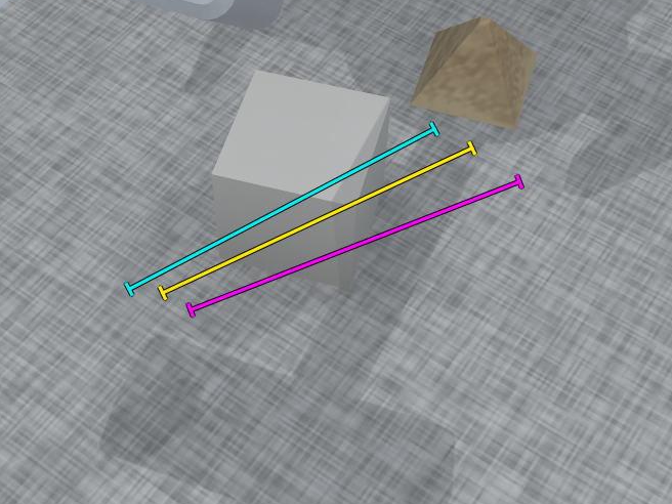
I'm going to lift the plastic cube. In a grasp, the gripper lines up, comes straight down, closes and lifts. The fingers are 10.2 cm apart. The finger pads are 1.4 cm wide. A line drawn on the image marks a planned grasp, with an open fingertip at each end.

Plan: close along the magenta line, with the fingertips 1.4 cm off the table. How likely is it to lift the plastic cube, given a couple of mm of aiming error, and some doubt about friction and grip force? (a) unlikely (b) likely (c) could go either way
a
